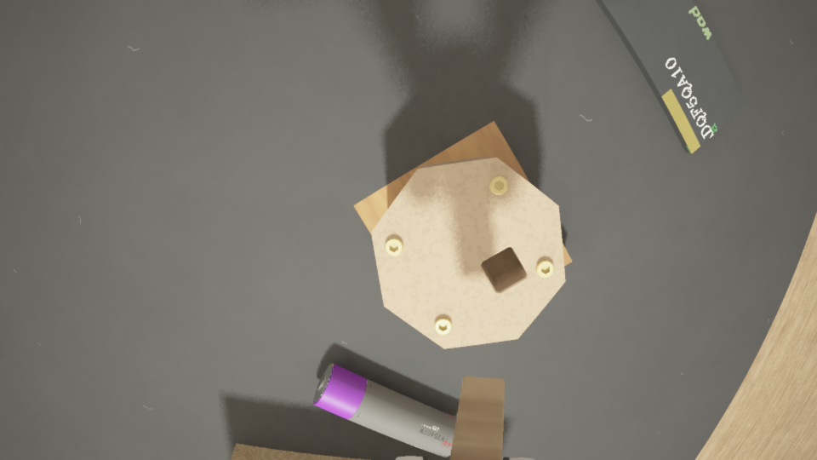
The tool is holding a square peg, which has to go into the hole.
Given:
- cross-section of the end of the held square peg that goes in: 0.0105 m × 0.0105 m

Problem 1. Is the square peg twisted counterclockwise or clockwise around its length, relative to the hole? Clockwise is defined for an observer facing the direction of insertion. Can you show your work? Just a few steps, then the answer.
Across its tip, its midline runs from (461, 392) to (503, 395)
Matched to the hole, that would run from (464, 401) to (501, 386)
So it's rolled about 32° clockwise
Answer: Clockwise
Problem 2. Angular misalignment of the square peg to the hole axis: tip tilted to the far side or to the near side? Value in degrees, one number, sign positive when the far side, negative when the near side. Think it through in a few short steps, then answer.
If it were straight, the square peg would be seen about 30° from end-on
It's seen about 38° from end-on
Its back end leans 38 - 30 = 8° to the far side, so its tip points to the near side
Answer: -8
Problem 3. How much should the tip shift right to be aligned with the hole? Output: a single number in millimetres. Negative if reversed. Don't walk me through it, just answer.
14.6
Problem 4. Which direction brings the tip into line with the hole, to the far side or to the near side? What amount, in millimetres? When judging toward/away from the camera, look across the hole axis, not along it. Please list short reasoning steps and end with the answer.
Tip at (482, 394), hole at (504, 269)
Gap along the axis ≈ 33.5 mm
Pushed straight in, it lands at (475, 342)
Its miss has a component of 62.5 px to the far side
Scale that way ≈ 3.0 px/mm
Offset = 62.5 / 3.0 = 20.8 mm
Answer: 20.8 mm to the near side
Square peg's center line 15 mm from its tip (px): (478, 433)
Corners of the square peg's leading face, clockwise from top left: (462, 376), (505, 378), (501, 410), (461, 408)
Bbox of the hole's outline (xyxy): [479, 245, 528, 293]
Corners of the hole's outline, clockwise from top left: (479, 263), (511, 245), (528, 276), (497, 293)
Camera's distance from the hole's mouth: 14.4 cm
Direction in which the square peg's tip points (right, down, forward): [0.19, -0.32, 0.93]
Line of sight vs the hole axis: 16 degrees
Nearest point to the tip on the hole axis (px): (520, 304)
